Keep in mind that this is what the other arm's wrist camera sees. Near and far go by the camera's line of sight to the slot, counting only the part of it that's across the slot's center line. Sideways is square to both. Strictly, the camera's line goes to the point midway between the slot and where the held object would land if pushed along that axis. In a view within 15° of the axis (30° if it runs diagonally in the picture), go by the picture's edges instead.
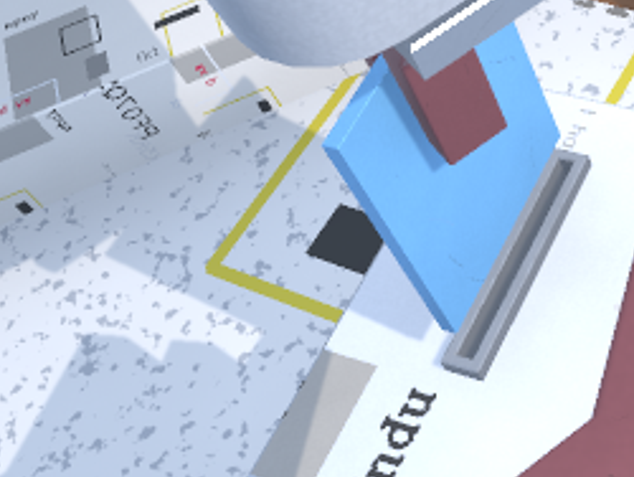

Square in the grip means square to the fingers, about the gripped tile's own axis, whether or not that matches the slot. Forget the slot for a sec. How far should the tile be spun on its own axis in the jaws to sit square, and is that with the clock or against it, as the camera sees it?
30 degrees with the clock

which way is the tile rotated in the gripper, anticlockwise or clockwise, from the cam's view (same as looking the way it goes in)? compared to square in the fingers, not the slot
anticlockwise

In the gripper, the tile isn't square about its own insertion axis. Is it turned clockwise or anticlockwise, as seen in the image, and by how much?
anticlockwise, 30°
